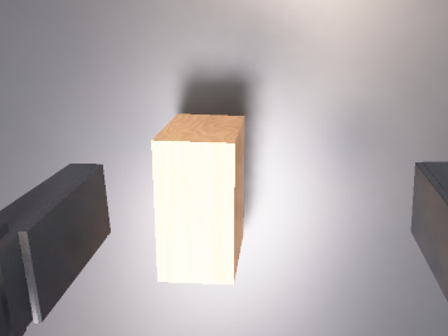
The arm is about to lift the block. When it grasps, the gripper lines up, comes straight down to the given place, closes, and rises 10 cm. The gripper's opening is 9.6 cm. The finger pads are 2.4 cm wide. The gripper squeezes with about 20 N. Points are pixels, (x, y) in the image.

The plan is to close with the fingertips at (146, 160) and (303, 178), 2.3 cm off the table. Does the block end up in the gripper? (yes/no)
yes
